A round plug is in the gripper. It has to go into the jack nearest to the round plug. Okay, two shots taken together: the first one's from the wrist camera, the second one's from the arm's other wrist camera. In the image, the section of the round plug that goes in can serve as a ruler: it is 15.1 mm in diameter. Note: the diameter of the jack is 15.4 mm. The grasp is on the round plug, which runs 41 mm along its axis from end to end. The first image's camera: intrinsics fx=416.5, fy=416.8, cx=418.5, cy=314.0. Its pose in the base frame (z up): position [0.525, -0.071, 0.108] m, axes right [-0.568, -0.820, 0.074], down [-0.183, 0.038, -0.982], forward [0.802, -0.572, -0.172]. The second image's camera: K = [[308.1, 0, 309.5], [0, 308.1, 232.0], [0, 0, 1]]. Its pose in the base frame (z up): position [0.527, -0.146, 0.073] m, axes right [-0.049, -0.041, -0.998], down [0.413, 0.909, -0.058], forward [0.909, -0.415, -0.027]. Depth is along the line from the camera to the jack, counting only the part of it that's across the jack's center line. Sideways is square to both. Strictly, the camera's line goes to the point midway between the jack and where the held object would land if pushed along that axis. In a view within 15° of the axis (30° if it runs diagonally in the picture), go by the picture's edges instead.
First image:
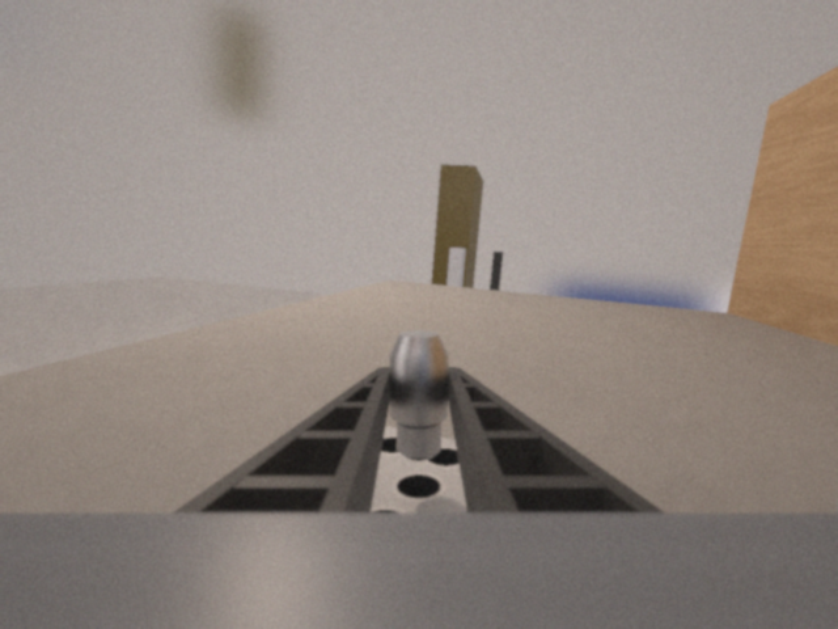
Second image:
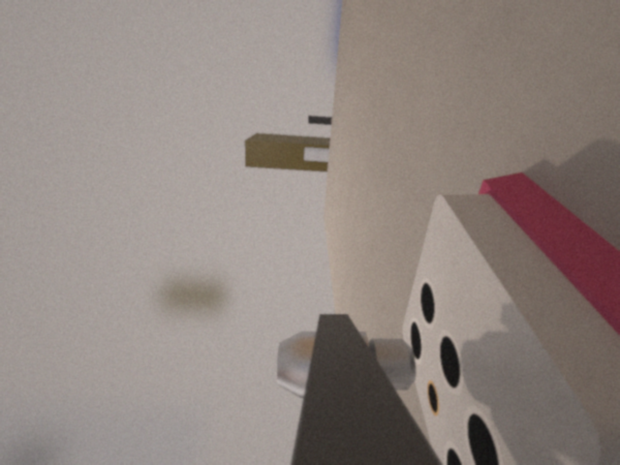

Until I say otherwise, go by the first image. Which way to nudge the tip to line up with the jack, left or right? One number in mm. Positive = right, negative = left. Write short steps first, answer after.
Tip at [418, 453], jack at [418, 485]
Gap along the axis ≈ 12.6 mm
Pushed straight in, it lands at [418, 488]
Its miss has a component of 0.0 px left
Scale that way ≈ 2.89 px/mm
Offset = 0.0 / 2.89 = 0.0 mm
So: 0.0
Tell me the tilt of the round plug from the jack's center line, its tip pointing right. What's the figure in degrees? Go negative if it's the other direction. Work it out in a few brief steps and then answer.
Tip at [418, 453]
30 mm back along its center line: [419, 367]
If it were straight, that would be at [418, 367]
The difference has a component of 0.1 px right
At about 3.02 px/mm, that's 0.1 / 3.02 = 0.0 mm
Its rear end leans asin(0.0 / 30) = 0° that way
So: 0
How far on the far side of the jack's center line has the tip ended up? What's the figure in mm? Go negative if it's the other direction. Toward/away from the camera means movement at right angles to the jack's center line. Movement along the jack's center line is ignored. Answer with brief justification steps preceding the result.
The first image: tip at [418, 453], jack at [418, 485]
The second image: tip at [410, 363], jack at [449, 361]
Let g be the gap along the axis, d the offset away from the first image's camera, and s the offset to the right in the first image
s ≈ 0.0 mm
In the first image it looks 10.2 mm out along the axis: 0.86 g + 0.5 d = 10.2
In the second image it looks 0.7 mm across the axis (down is positive): -0.54 d - 0.84 s = 0.7
Solving: g = 12.6 mm, d = -1.3 mm
So: -1.3
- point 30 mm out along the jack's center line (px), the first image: [418, 403]
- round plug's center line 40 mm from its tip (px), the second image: [283, 363]
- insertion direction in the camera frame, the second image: [1.00, -0.01, -0.02]
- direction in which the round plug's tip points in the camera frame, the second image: [1.00, -0.01, -0.02]
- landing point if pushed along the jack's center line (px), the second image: [451, 363]
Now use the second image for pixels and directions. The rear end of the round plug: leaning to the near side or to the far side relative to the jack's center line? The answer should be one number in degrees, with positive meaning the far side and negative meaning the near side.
0
